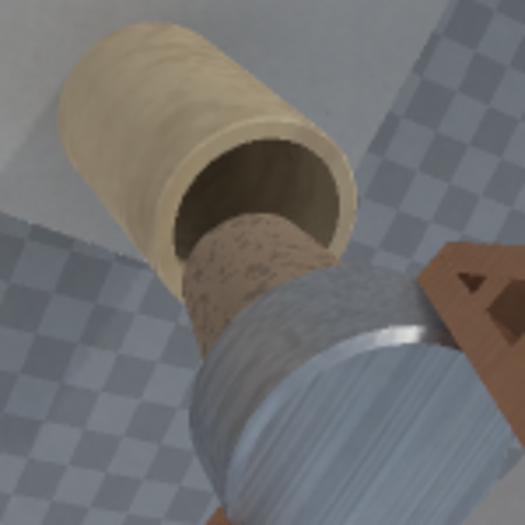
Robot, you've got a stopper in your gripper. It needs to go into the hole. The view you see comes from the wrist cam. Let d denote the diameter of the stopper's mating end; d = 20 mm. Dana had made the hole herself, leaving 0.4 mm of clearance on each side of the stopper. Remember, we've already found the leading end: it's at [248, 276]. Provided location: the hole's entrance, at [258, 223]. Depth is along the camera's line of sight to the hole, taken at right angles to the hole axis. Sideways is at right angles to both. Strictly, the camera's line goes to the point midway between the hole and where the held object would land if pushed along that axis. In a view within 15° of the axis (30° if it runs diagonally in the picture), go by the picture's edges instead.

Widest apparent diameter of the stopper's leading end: 139 px
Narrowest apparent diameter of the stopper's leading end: 114 px
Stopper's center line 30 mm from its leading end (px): [353, 430]
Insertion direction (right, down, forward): [-0.27, -0.55, 0.79]
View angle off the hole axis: 35°
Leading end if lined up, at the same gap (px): [283, 248]
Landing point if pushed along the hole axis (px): [225, 249]
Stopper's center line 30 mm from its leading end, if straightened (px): [373, 421]

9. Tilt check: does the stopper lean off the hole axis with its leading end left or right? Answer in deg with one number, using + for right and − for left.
+4

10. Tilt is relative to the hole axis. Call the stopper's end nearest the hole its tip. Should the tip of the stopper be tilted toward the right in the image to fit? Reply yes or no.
no
